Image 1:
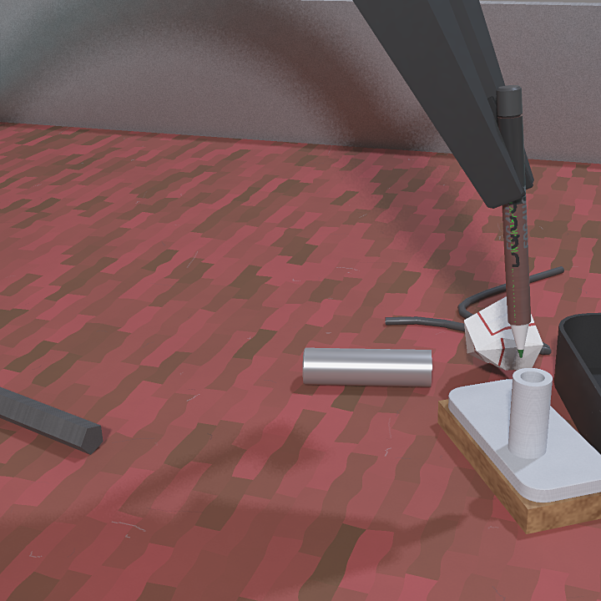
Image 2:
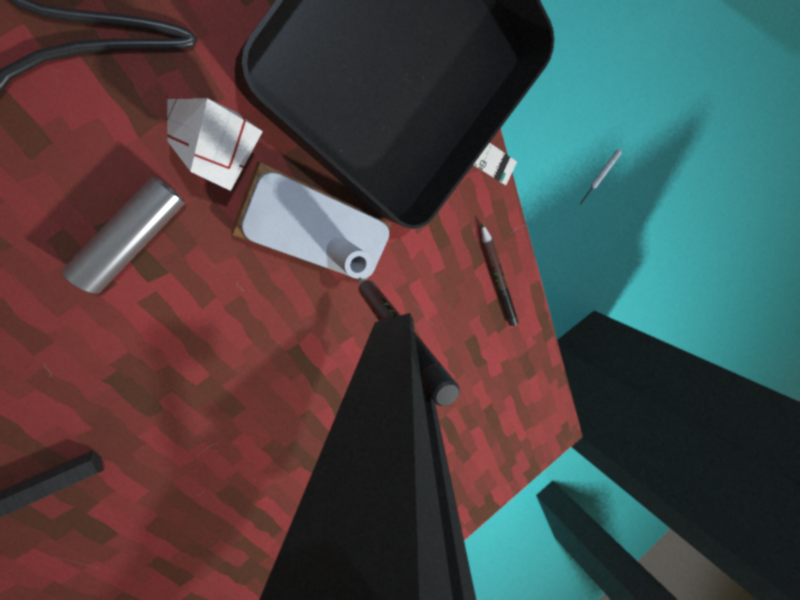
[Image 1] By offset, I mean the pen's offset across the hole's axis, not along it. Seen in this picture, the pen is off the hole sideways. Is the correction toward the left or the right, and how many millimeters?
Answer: Toward the right, 6.0 mm
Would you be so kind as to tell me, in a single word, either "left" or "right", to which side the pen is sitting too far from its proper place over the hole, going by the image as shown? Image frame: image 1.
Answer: left
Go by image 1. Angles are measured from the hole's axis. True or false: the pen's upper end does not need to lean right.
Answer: false
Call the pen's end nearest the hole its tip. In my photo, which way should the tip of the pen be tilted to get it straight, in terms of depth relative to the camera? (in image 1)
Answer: Away from the camera
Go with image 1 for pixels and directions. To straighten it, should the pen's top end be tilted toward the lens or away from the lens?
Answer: Toward the lens, 3 degrees.
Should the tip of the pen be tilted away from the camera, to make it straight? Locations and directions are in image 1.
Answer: Yes
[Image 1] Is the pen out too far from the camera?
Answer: No
